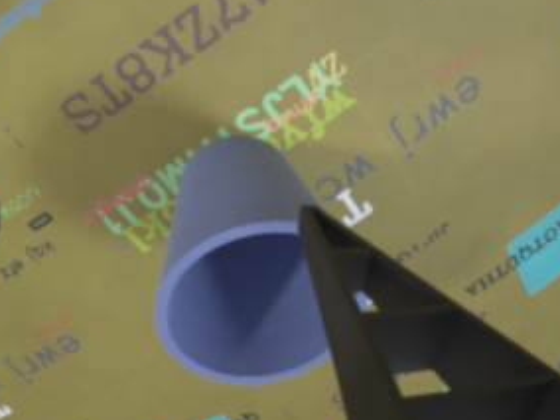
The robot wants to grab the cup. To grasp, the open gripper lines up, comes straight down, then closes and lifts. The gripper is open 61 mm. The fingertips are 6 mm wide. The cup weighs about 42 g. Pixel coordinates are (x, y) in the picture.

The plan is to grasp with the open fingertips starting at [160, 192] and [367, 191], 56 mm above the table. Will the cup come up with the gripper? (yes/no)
no
